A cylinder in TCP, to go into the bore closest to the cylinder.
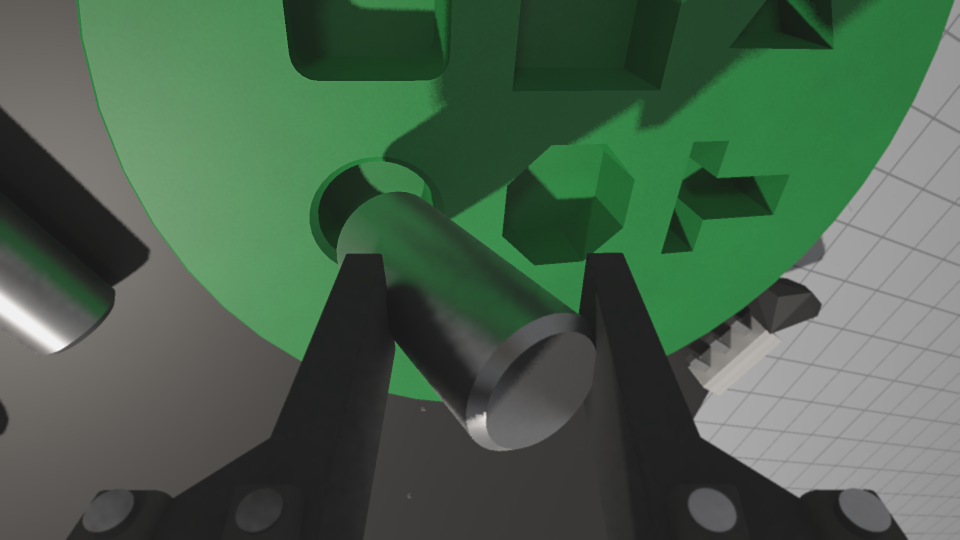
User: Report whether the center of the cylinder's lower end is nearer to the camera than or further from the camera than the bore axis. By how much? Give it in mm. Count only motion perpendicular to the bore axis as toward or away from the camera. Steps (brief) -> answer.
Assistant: Tip at [387, 241], bore at [379, 219]
Gap along the axis ≈ 12.7 mm
Pushed straight in, it lands at [382, 214]
Its miss has a component of 4.1 px nearer to the camera
Scale that way ≈ 3.59 px/mm
Offset = 4.1 / 3.59 = 1.1 mm
So: 1.1 mm nearer
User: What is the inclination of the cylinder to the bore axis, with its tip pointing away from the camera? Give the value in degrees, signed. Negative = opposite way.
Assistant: +3
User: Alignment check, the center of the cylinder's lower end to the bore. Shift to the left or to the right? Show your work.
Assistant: Tip at [387, 241], bore at [379, 219]
Gap along the axis ≈ 12.7 mm
Pushed straight in, it lands at [382, 214]
Its miss has a component of 3.8 px to the right
Scale that way ≈ 4.14 px/mm
Offset = 3.8 / 4.14 = 0.9 mm
So: Left
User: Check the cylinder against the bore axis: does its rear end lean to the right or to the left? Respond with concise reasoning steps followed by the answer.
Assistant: Tip at [387, 241]
50 mm back along its center line: [514, 363]
If it were straight, that would be at [421, 408]
The difference has a component of 100.3 px to the right
At about 6.31 px/mm, that's 100.3 / 6.31 = 15.9 mm
Its rear end leans asin(15.9 / 50) = 19° that way, so its tip points to the left
So: Right
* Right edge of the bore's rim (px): [436, 208]
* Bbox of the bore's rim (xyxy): [318, 165, 436, 267]
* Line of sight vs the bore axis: 29°
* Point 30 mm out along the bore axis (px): [393, 291]
